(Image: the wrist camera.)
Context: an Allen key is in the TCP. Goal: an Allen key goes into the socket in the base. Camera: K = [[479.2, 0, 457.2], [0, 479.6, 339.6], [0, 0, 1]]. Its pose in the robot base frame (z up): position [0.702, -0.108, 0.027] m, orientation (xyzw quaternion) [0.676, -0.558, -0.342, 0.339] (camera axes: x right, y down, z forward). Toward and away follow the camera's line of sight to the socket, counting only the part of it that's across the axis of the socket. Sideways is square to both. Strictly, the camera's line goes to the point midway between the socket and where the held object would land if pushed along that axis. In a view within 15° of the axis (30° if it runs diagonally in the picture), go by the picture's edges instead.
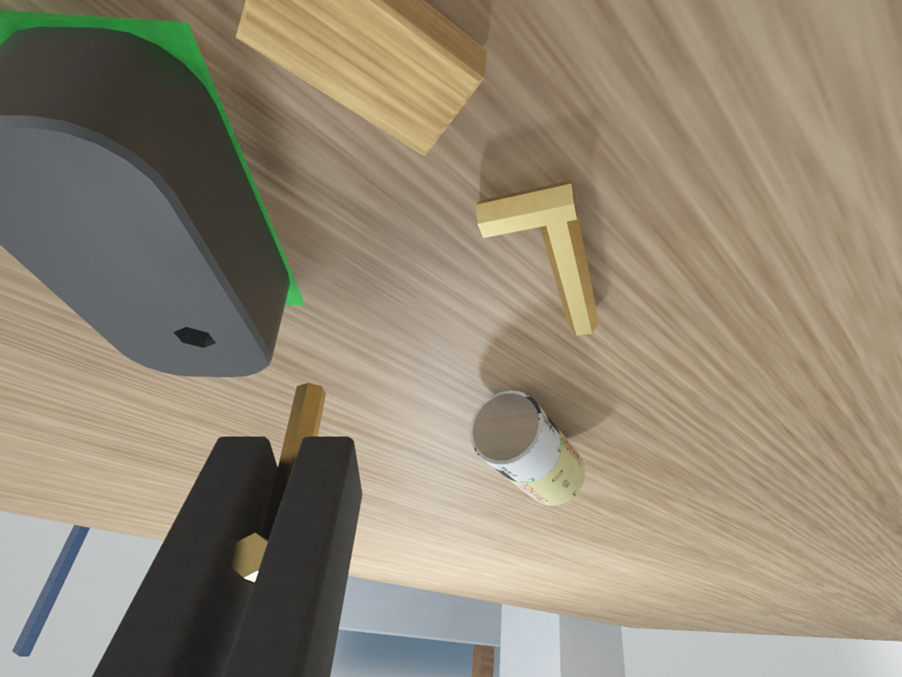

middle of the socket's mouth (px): [195, 337]
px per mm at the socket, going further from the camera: 2.3
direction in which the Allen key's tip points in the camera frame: [0.03, -0.84, 0.54]
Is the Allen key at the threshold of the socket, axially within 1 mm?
yes
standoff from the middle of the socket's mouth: 0.2 mm
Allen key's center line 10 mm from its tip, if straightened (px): [305, 425]
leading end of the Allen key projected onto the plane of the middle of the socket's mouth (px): [312, 387]
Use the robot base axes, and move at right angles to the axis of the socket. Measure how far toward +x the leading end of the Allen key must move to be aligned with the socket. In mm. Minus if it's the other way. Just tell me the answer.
20.5
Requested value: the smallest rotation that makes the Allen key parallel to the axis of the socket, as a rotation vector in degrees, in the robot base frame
[2, 0, 0]
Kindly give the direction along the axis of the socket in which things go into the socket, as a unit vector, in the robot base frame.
[-0.01, 0.08, -1.00]
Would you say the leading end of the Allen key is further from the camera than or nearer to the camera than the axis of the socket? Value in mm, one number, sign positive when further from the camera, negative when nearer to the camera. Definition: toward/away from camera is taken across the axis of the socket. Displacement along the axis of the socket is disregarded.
13.0
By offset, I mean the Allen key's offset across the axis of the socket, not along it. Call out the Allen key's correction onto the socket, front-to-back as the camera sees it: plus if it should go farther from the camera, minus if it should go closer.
-13.0 mm
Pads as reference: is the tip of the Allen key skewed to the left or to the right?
right
